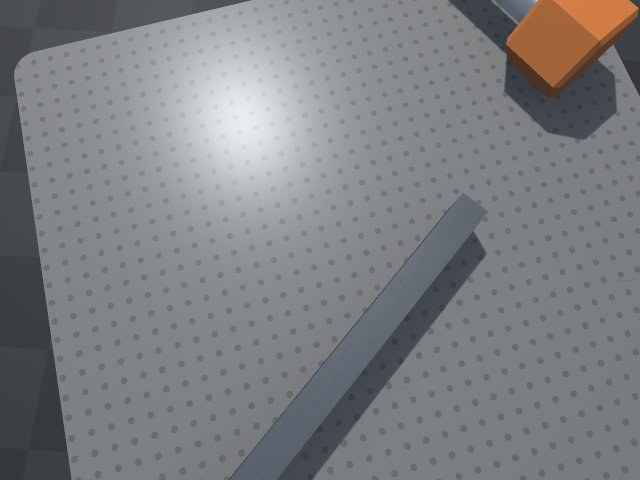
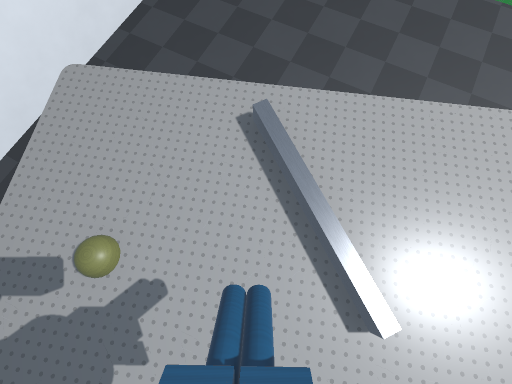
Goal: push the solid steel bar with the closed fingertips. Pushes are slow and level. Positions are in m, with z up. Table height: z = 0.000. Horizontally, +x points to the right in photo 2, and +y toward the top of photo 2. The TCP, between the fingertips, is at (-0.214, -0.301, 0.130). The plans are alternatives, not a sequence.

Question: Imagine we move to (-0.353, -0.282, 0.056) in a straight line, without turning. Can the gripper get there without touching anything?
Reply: Yes

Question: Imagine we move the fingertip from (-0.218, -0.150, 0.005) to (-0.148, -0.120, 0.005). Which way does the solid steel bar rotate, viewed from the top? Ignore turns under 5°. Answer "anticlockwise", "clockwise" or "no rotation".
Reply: clockwise

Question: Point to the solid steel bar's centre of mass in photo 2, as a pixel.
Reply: (313, 205)

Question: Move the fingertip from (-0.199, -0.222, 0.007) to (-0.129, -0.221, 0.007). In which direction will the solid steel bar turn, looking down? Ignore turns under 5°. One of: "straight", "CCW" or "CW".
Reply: straight

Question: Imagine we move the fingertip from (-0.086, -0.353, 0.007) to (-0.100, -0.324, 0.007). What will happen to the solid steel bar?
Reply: It slides along with almost no turn.
